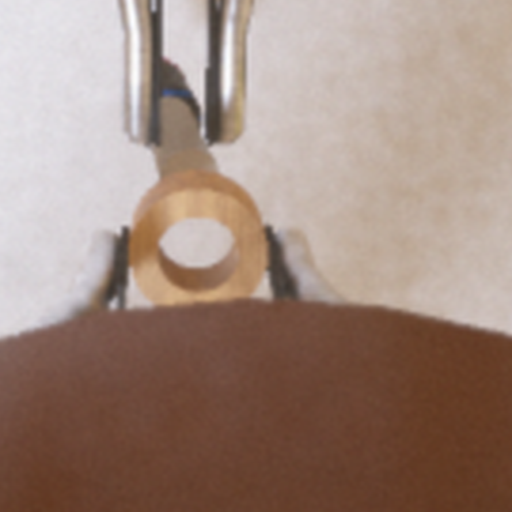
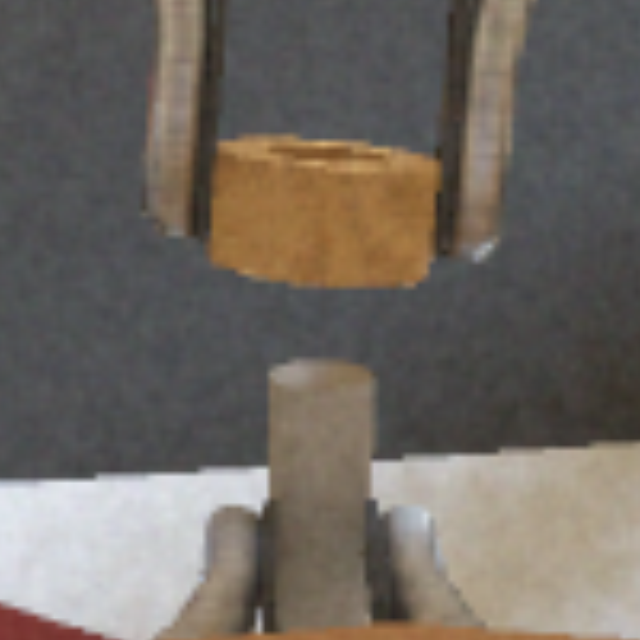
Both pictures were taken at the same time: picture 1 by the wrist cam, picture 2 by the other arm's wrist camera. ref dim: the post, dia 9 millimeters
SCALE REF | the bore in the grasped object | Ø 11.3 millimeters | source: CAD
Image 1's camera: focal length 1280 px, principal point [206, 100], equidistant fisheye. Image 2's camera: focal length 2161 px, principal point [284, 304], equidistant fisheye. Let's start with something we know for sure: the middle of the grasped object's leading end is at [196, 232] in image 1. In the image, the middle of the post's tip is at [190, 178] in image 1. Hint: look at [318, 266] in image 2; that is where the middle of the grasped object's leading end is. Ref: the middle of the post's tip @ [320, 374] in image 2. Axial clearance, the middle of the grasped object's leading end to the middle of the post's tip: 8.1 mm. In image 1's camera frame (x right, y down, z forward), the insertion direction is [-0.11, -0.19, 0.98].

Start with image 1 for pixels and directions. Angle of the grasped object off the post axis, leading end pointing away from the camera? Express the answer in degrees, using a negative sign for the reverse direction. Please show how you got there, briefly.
If it were straight, the grasped object would be seen about 18° from end-on
It's seen about 19° from end-on
Its tail end leans 19 - 18 = 1° away from the camera, so its leading end points toward the camera
Final answer: -1
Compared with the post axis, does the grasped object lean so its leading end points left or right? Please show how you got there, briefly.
Leading end at [196, 232]
10 mm back along its center line: [198, 255]
If it were straight, that would be at [204, 252]
The difference has a component of 6.6 px left
At about 7.21 px/mm, that's 6.6 / 7.21 = 0.9 mm
Its tail end leans asin(0.9 / 10) = 5° that way, so its leading end points right
Final answer: right
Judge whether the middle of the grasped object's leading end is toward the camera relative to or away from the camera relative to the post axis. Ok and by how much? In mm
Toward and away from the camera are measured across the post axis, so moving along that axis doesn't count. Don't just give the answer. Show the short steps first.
Image 1: leading end at [196, 232], post at [190, 178]
Image 2: leading end at [318, 266], post at [320, 374]
Let g be the gap along the axis, d the offset away from image 1's camera, and s the offset to the right in image 1
s ≈ -2.0 mm
In image 1 it looks 7.7 mm out along the axis: 0.27 g + 0.96 d + 0.02 s = 7.7
In image 2 it looks 9.4 mm out along the axis: 0.96 g + 0.25 d - 0.1 s = 9.4
Solving: g = 8.1 mm, d = 5.8 mm
Final answer: away, 5.8 mm
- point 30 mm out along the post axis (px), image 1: [213, 235]
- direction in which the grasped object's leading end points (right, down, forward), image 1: [-0.03, -0.23, 0.97]
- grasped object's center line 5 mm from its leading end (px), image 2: [323, 210]
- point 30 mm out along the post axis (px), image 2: [322, 24]
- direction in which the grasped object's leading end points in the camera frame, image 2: [-0.08, 0.98, 0.19]
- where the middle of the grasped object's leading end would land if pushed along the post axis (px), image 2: [318, 356]
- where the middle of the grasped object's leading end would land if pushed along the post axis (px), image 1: [191, 216]
